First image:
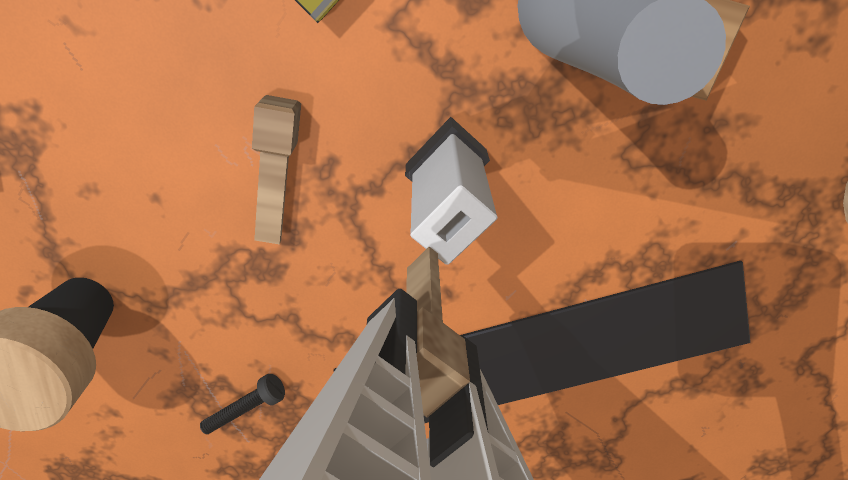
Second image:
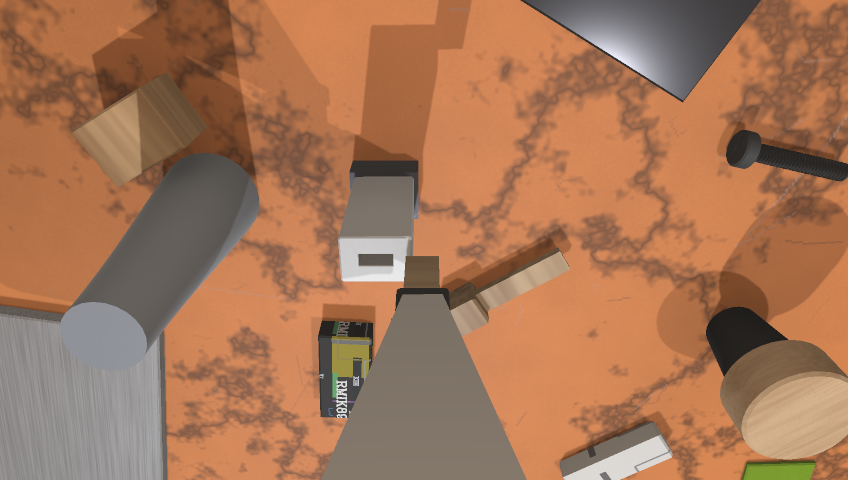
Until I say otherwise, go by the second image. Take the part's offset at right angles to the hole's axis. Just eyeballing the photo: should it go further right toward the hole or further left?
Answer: It should go further left.
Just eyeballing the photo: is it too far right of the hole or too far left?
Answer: It's too far right.
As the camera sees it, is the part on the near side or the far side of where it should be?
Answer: the near side
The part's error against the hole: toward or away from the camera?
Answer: Toward
